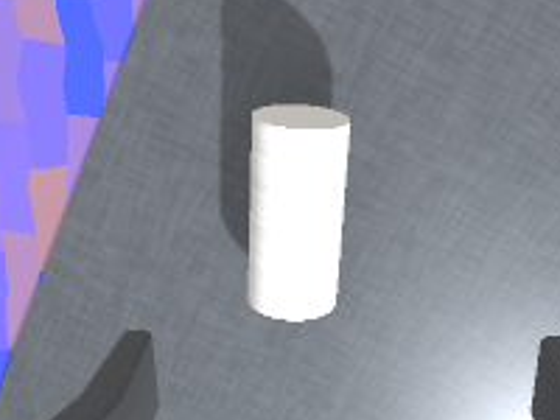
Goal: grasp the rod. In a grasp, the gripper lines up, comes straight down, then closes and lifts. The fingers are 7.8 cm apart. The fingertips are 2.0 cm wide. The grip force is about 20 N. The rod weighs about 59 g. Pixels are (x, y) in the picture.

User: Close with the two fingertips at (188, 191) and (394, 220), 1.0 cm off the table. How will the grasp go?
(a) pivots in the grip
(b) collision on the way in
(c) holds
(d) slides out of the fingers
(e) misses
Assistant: c
